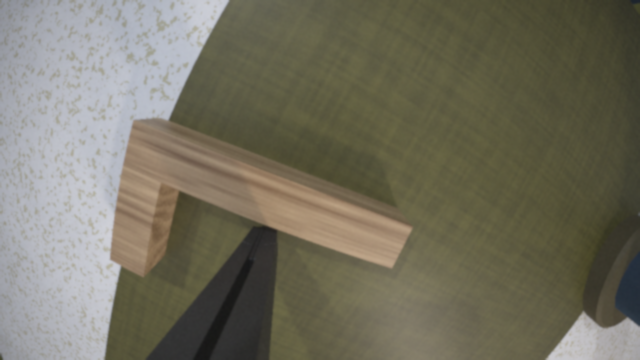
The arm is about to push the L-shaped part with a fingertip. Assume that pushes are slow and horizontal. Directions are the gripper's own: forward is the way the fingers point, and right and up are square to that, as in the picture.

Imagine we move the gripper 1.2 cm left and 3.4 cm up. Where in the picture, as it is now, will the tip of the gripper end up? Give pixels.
(237, 161)

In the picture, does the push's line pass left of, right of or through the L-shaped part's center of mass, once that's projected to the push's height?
Right of it

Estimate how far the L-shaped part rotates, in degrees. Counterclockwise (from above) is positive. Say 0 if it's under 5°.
24
